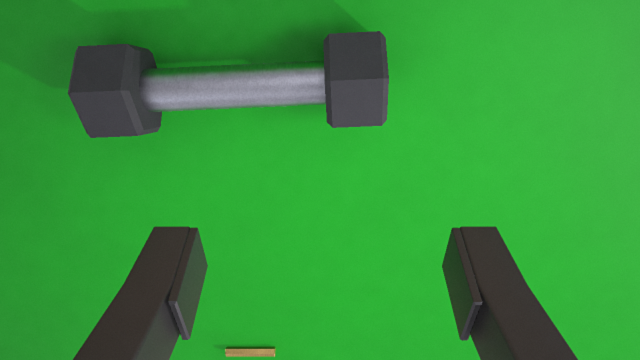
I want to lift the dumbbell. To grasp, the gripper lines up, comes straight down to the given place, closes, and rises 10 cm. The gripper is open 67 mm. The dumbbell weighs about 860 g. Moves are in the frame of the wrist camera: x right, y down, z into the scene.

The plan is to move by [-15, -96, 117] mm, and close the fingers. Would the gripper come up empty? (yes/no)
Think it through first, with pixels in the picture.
Open fingertips: [231, 34] and [356, 34]
Their height above the table: 16 mm
Way in: a finger hits the dumbbell at [382, 74].
Answer: yes
